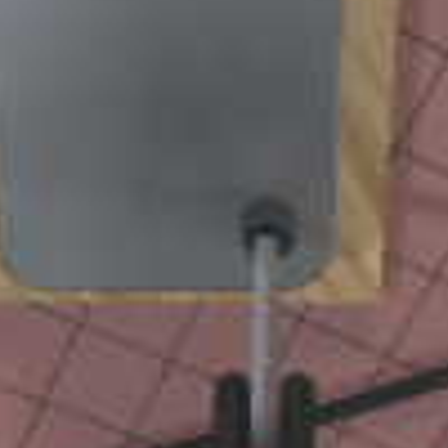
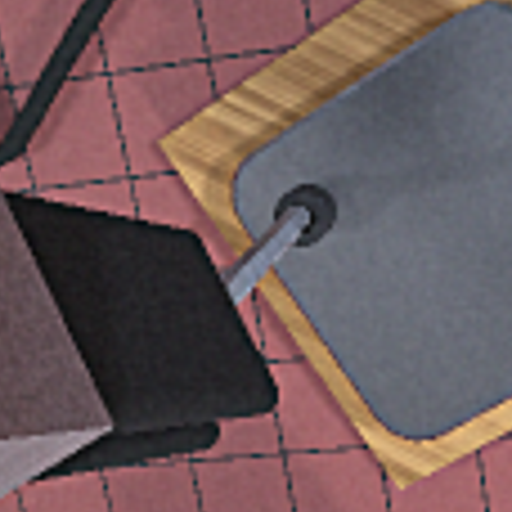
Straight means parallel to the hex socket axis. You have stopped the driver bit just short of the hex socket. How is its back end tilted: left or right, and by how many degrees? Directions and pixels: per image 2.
Right, 2°
